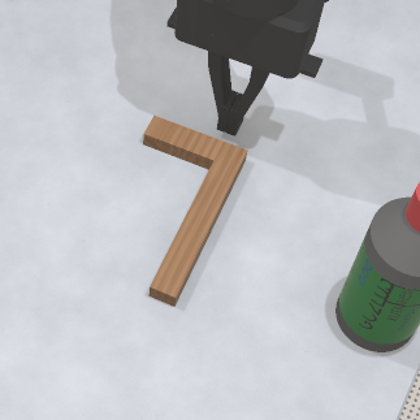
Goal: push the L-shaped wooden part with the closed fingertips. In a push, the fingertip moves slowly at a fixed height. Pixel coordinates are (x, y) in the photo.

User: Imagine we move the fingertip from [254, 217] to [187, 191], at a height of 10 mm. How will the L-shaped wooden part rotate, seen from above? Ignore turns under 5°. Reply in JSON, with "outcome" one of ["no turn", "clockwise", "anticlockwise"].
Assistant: {"outcome": "no turn"}
